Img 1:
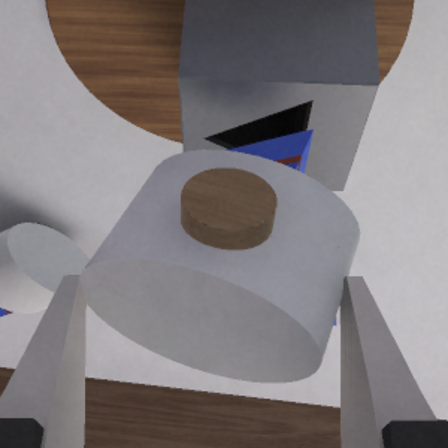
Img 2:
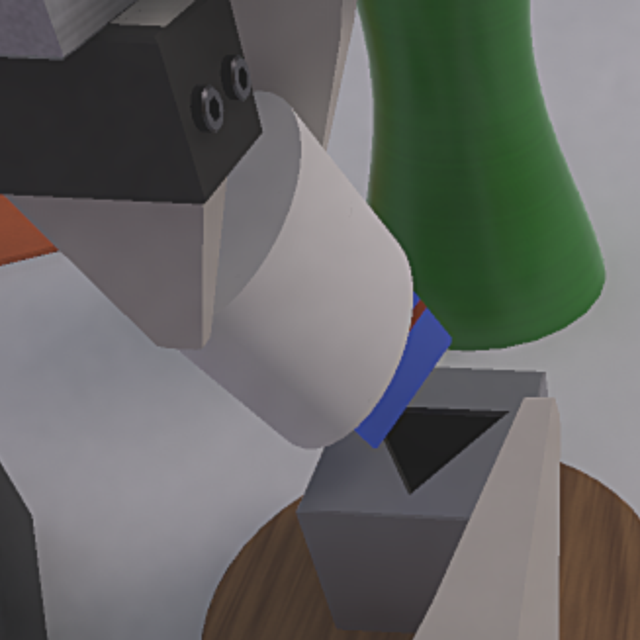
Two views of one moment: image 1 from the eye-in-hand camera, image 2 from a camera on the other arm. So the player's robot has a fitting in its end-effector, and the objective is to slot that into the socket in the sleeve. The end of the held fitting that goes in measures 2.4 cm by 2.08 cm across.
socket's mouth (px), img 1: [270, 141]
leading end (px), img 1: [273, 168]
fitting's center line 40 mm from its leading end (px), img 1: [209, 295]
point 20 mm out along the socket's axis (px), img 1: [268, 214]
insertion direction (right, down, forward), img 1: [0.05, -0.92, 0.38]
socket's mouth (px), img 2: [429, 435]
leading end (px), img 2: [388, 383]
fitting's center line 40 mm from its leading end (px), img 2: [247, 236]
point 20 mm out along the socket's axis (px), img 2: [410, 349]
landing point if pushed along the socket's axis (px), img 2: [400, 433]
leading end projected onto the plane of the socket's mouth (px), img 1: [274, 124]
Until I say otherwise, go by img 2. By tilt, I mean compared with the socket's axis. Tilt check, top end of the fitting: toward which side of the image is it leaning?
Left
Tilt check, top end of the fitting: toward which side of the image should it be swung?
Right
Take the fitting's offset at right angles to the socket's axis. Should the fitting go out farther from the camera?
No
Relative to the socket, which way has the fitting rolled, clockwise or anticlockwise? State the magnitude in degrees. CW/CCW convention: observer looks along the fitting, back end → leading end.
0°
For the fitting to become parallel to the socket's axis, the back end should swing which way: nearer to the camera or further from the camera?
further
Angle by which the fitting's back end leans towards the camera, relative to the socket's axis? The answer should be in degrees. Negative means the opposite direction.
11
